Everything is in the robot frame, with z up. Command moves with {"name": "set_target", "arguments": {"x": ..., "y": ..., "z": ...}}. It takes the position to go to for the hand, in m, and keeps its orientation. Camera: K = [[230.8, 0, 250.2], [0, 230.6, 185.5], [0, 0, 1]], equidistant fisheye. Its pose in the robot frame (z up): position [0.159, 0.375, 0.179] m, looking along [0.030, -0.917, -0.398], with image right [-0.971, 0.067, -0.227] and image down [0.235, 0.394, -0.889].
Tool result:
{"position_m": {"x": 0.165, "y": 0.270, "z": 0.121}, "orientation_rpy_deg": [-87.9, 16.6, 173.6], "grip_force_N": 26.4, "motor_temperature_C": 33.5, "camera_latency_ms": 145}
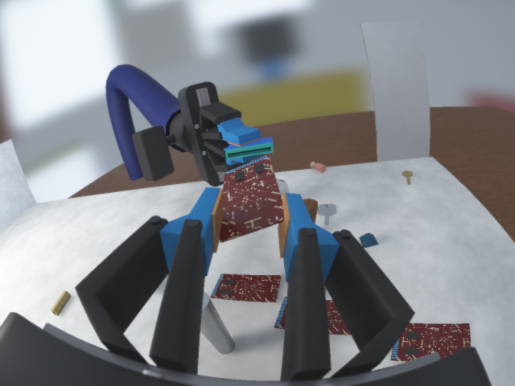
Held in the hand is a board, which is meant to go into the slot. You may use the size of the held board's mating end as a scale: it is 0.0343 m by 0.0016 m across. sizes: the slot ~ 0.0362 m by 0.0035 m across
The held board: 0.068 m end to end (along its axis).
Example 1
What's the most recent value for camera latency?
145 ms
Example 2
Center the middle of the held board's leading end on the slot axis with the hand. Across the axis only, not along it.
{"name": "set_target", "arguments": {"x": 0.165, "y": 0.270, "z": 0.121}}
